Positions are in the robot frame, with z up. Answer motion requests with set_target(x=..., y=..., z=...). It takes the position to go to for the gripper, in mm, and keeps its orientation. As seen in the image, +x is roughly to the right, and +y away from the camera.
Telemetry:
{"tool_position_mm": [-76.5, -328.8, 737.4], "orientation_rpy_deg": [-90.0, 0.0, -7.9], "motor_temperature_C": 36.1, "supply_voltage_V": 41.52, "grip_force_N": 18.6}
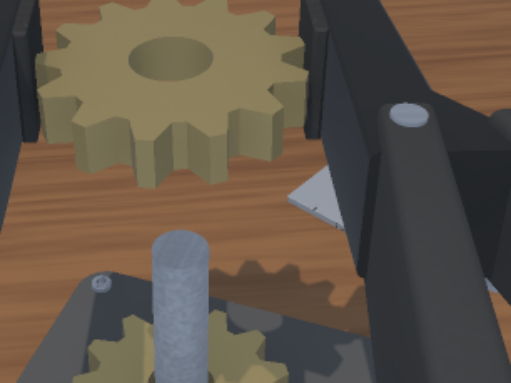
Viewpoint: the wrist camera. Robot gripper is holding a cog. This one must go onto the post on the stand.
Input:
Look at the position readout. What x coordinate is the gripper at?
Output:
-76.5 mm
